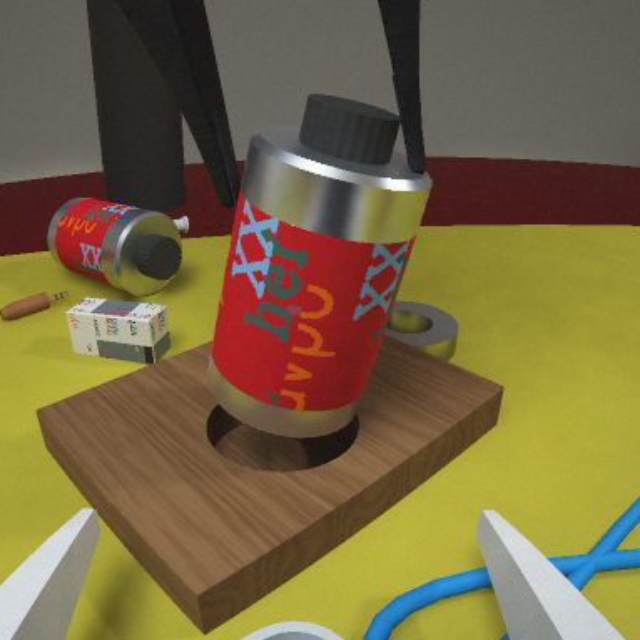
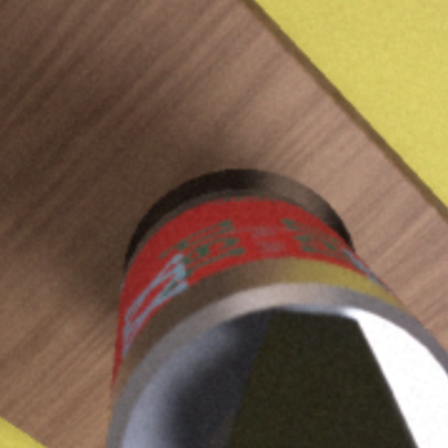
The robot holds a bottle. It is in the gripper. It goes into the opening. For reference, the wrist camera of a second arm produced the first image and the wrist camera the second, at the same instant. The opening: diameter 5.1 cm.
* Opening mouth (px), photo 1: (282, 422)
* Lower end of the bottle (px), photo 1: (282, 390)
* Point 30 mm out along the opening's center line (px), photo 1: (281, 342)
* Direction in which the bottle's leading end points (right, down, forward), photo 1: [-0.20, 0.83, 0.52]
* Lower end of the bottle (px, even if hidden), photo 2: (240, 308)
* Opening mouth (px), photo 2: (241, 281)
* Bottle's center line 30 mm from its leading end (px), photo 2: (255, 353)
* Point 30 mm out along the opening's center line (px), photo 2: (247, 353)
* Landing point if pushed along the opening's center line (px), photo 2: (238, 281)
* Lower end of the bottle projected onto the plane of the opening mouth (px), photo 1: (283, 421)

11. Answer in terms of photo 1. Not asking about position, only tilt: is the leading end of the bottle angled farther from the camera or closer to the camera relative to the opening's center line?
Farther

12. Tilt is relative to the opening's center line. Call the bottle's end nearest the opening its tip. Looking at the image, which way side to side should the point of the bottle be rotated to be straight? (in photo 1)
Right

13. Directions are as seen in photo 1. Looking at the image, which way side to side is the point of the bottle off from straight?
Left

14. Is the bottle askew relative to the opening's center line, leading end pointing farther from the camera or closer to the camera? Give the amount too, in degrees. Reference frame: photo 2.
Farther, 13 deg

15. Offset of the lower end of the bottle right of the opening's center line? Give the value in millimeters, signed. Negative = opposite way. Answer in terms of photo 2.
-0.7
